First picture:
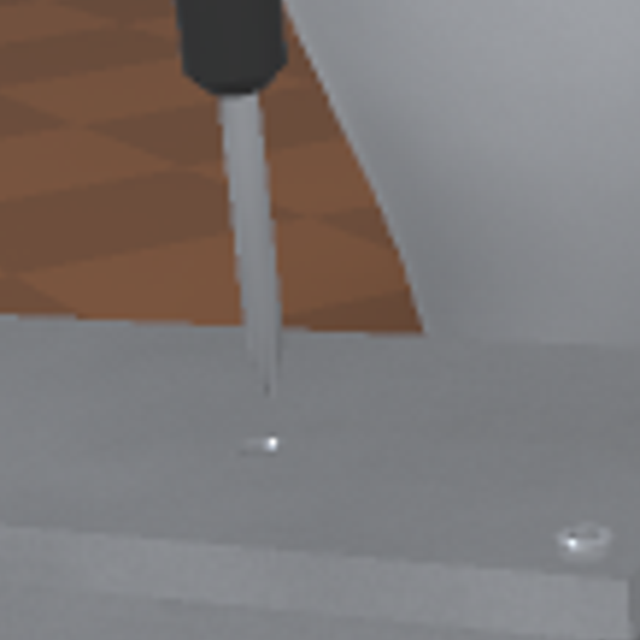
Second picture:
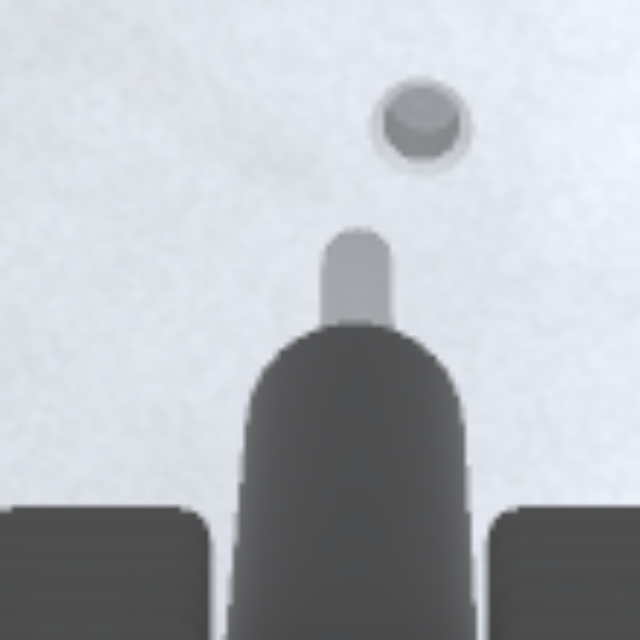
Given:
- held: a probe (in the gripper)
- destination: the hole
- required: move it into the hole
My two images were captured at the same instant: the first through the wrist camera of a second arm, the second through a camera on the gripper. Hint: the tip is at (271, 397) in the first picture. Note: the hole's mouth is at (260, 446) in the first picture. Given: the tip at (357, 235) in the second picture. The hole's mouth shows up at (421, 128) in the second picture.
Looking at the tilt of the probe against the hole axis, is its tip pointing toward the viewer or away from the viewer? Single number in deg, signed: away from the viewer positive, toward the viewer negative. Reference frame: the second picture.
6
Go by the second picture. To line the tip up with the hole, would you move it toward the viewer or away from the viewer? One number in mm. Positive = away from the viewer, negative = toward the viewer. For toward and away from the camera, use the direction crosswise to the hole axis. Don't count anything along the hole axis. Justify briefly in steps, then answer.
The second picture: tip at (357, 235), hole at (421, 128)
The first picture: tip at (271, 397), hole at (260, 446)
Let g be the gap along the axis, d the offset away from the second picture's camera, and s the offset to the right in the second picture
s ≈ -2.4 mm
In the second picture it looks 5.6 mm out along the axis: 0.33 g + 0.94 d + 0.02 s = 5.6
In the first picture it looks 4.3 mm out along the axis: 0.95 g + 0.3 d - 0.06 s = 4.3
Solving: g = 2.8 mm, d = 5.0 mm
Answer: -5.0
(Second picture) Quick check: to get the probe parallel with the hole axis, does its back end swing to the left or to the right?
left
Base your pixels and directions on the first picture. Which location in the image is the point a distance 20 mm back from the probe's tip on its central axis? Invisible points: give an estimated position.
(248, 191)
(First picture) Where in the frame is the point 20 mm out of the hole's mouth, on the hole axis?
(240, 230)
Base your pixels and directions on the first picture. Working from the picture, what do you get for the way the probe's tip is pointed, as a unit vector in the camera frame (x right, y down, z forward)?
[0.09, 0.93, 0.37]
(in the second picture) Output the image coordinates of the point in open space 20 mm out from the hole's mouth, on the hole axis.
(402, 275)
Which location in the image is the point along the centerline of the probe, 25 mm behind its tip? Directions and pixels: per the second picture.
(355, 382)
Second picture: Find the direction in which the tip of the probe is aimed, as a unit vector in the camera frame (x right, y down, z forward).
[0.01, -0.39, 0.92]
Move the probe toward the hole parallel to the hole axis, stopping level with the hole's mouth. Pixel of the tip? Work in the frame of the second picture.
(360, 214)
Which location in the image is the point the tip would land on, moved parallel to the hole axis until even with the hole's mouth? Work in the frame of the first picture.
(273, 427)
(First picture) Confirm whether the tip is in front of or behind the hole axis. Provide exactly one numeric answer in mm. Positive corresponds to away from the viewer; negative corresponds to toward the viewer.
5.3
